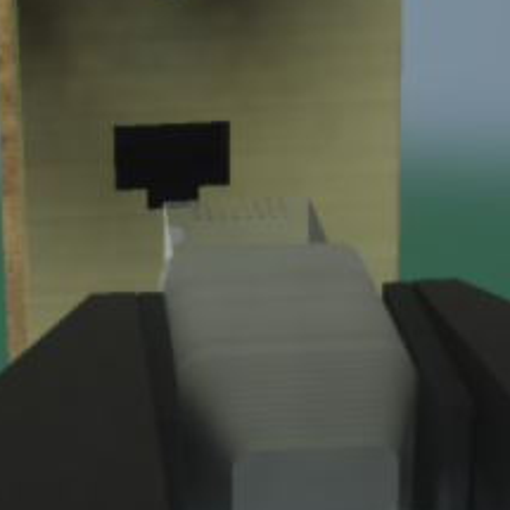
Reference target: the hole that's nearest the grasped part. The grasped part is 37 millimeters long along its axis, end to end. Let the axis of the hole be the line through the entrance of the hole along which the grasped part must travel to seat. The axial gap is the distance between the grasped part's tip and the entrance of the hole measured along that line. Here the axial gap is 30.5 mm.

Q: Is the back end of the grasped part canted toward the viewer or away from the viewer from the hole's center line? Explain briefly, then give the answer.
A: Tip at (236, 235)
30 mm back along its center line: (295, 446)
If it were straight, that would be at (310, 419)
The difference has a component of 20.0 px away from the viewer
At about 15.28 px/mm, that's 20.0 / 15.28 = 1.3 mm
Its back end leans asin(1.3 / 30) = 2° that way, so its tip points toward the viewer
So: away
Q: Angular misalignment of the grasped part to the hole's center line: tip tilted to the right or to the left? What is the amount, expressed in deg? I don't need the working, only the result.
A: right, 3°
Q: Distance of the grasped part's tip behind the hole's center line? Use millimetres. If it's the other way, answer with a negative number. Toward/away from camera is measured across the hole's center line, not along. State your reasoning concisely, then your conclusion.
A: Tip at (236, 235), hole at (172, 156)
Gap along the axis ≈ 30.5 mm
Pushed straight in, it lands at (192, 128)
Its miss has a component of 19.3 px toward the viewer
Scale that way ≈ 9.3 px/mm
Offset = 19.3 / 9.3 = 2.1 mm
So: -2.1
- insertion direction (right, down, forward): [-0.07, -0.20, 0.98]
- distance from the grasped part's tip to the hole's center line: 3.6 mm
